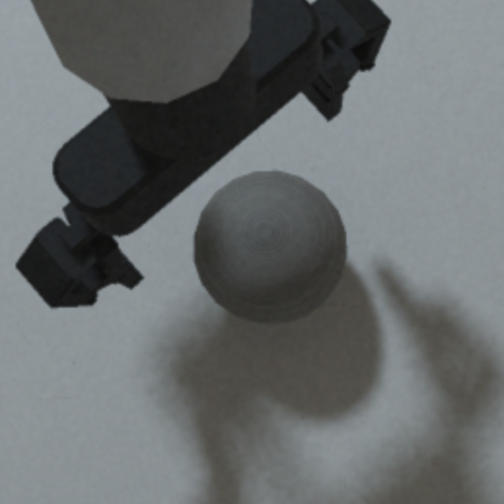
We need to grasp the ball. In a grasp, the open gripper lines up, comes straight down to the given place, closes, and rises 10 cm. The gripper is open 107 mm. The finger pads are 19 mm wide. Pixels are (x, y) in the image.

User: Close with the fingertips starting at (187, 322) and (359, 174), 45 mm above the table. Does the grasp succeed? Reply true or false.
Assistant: true
